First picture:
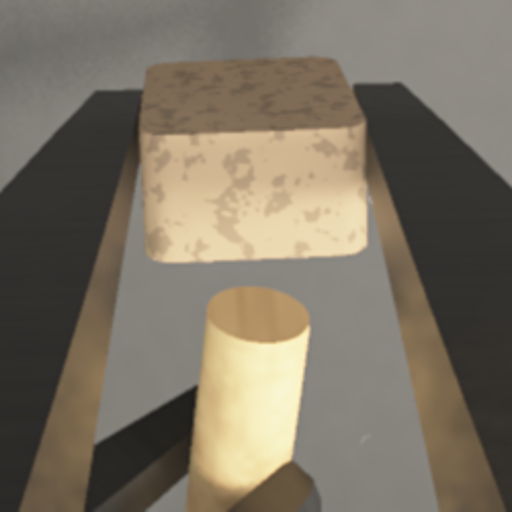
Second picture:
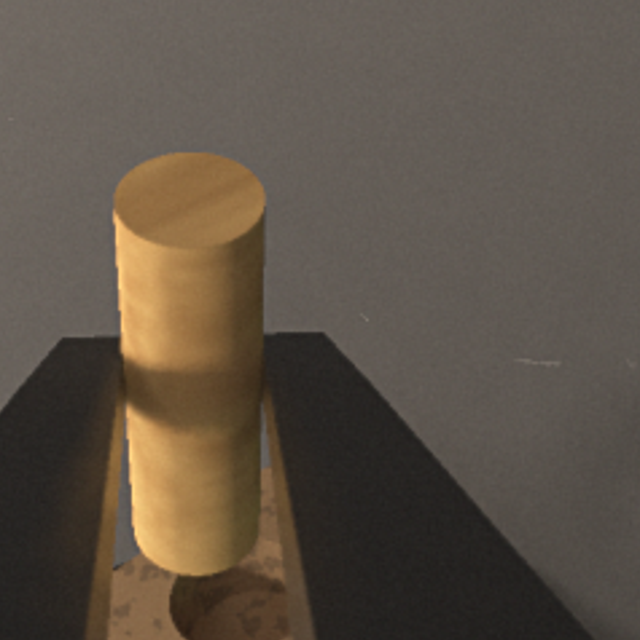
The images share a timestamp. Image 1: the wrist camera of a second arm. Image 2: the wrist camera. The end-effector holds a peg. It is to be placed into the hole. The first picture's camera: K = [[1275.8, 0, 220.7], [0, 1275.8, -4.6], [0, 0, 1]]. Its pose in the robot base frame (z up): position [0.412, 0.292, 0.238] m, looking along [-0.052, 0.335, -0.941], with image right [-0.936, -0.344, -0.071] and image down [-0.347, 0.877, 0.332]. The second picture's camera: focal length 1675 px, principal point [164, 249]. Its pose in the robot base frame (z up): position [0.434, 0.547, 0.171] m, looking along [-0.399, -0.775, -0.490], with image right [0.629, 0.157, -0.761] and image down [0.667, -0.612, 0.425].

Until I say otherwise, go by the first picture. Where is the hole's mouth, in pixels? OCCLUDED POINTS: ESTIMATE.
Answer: [250, 207]

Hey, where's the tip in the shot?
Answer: [258, 314]

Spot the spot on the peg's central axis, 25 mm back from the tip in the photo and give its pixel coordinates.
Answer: [239, 468]

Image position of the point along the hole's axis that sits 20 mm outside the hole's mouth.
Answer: [254, 345]

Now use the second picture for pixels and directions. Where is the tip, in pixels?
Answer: [196, 524]

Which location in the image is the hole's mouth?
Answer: [240, 595]

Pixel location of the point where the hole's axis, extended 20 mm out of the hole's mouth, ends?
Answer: [207, 480]

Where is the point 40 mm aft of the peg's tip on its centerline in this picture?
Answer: [190, 255]

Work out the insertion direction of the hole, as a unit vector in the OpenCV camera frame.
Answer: [0.20, 0.75, 0.62]

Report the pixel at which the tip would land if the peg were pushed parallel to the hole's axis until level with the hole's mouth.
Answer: [220, 604]

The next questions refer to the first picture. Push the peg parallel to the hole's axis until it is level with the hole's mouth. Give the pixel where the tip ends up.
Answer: [255, 213]

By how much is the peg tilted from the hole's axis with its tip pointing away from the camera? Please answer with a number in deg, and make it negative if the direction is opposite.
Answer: -7

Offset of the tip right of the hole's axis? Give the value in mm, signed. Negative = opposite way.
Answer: 0.7

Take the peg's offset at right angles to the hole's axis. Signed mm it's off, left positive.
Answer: -0.7 mm

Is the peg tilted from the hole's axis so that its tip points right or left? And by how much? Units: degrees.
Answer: Right, 8°

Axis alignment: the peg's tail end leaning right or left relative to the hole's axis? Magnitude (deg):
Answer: Left, 8°

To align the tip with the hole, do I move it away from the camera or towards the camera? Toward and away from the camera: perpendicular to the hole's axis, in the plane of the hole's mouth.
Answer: Away
